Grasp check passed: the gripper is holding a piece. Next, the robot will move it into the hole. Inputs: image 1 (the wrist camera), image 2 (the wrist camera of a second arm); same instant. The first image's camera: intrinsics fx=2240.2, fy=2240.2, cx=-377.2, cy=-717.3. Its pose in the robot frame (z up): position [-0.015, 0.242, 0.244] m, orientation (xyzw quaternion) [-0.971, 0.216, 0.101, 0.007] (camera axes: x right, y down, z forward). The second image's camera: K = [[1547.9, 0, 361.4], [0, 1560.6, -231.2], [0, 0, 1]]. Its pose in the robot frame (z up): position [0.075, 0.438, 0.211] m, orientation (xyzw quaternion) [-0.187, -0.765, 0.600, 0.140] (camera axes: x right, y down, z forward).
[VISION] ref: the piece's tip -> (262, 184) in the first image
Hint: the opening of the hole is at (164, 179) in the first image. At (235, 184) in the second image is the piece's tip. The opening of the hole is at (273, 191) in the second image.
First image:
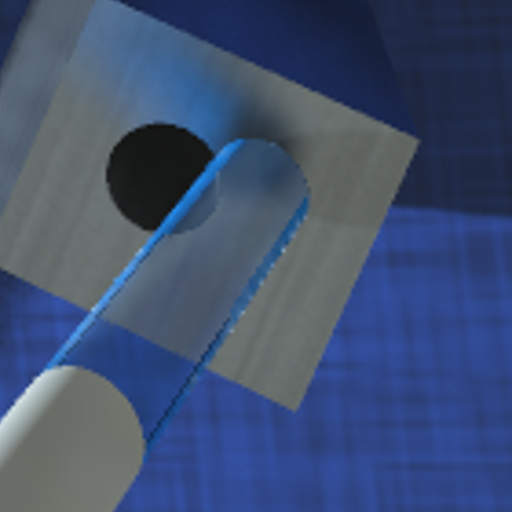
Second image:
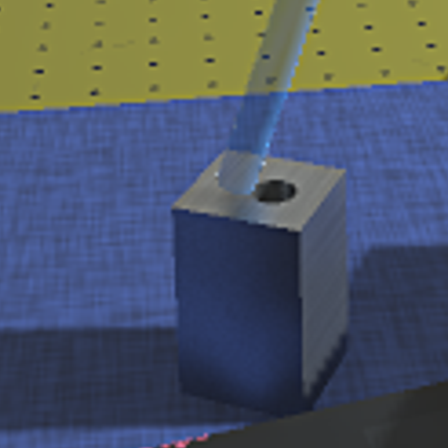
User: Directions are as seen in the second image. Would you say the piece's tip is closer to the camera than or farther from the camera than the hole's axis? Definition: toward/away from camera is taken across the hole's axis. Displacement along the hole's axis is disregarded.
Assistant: closer

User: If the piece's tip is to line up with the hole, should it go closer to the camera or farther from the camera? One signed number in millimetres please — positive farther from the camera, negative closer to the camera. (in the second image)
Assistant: 1.0

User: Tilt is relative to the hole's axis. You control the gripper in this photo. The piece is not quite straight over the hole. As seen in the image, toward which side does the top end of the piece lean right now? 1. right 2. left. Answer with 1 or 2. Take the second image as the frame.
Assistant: 1

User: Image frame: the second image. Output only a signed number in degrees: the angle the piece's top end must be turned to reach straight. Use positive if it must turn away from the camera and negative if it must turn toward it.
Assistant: 3

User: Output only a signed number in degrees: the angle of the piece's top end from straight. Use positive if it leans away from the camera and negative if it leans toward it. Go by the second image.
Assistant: -3

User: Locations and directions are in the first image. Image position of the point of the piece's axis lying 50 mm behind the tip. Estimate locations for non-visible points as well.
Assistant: (72, 444)

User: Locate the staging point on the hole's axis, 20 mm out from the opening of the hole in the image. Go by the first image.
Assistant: (173, 286)

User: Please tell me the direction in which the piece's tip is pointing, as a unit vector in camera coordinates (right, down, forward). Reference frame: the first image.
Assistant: [0.50, 0.00, 0.87]

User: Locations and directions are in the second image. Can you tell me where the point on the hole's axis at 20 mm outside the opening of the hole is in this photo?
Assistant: (271, 104)

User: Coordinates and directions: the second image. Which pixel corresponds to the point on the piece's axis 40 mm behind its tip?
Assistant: (291, 17)

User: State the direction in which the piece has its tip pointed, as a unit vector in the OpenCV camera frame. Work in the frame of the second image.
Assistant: [-0.31, 0.92, 0.25]

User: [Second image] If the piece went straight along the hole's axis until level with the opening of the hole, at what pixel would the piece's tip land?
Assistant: (235, 196)

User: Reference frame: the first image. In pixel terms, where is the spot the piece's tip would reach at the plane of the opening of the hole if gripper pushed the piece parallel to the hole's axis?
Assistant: (260, 170)

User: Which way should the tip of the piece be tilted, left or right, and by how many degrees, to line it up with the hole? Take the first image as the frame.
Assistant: Left, 18 degrees

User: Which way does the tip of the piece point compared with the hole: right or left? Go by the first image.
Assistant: Right
